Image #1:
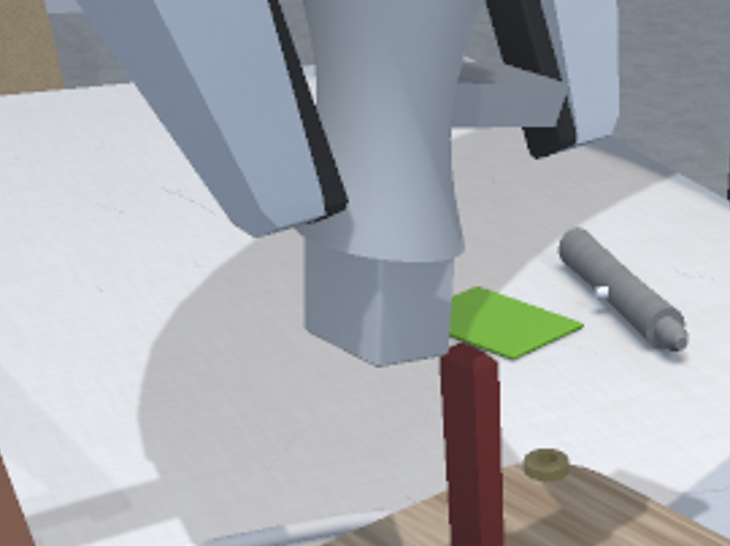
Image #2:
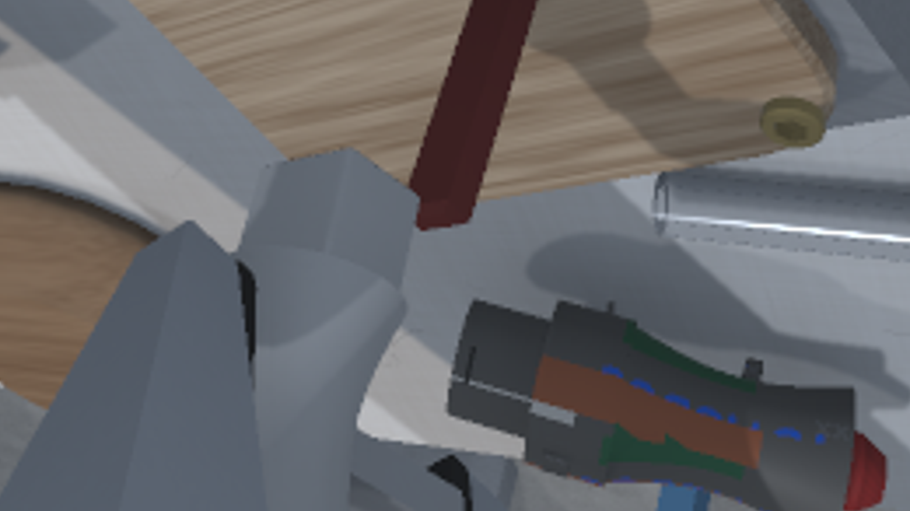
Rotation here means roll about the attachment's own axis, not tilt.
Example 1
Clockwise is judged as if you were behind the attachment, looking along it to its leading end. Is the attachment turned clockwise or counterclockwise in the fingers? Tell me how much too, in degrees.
0 degrees
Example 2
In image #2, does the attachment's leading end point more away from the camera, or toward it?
Away
